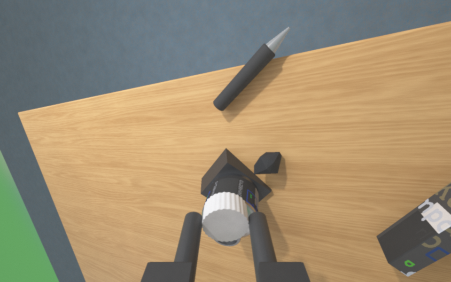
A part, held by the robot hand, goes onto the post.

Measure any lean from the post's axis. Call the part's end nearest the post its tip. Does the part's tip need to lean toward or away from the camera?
It needs to lean toward the camera.
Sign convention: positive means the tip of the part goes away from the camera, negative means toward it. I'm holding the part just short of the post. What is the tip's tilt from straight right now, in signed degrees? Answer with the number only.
3
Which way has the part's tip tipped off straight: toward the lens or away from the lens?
Away from the lens, by 3°.
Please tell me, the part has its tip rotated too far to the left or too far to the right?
Too far to the left.
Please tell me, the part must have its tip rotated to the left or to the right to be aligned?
To the right.
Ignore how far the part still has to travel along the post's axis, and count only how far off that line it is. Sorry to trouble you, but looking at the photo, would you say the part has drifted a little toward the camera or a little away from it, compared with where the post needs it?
toward
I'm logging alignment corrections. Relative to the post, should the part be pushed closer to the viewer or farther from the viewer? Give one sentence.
It should be pushed farther from the viewer.
